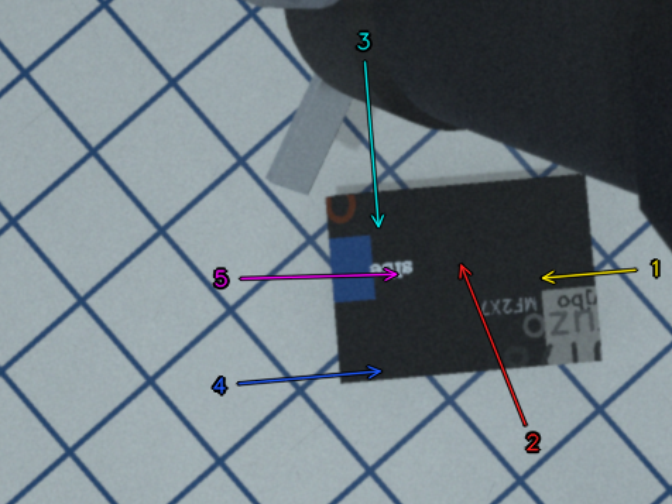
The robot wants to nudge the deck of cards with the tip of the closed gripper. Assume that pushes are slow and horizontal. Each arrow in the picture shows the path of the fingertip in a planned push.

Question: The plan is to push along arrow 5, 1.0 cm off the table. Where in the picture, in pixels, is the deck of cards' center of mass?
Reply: (463, 274)

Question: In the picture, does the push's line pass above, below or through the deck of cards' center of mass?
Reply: Through it

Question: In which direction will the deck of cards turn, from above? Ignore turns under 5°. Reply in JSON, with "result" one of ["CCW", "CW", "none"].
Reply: {"result": "none"}
